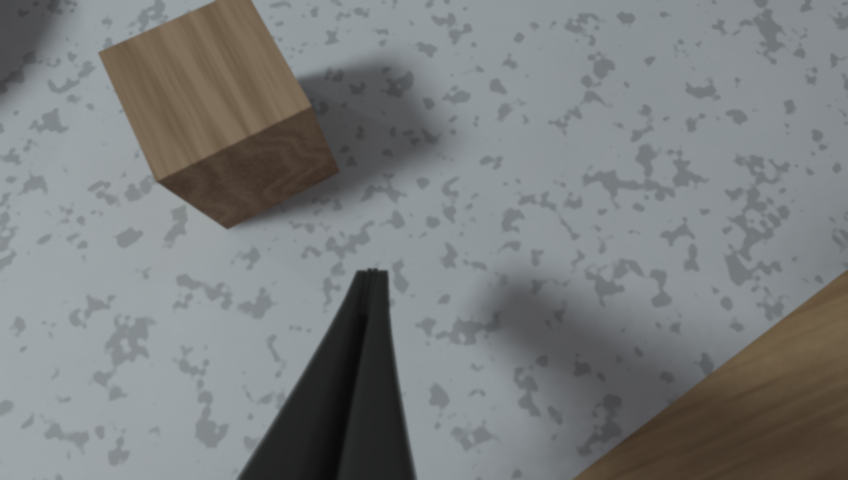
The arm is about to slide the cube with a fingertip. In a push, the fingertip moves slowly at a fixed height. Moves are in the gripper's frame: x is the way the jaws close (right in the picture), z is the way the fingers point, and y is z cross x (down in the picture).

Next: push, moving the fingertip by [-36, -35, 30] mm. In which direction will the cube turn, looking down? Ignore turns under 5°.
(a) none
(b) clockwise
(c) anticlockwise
a

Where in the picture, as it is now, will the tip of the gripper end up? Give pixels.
[228, 110]

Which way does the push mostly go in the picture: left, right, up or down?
up
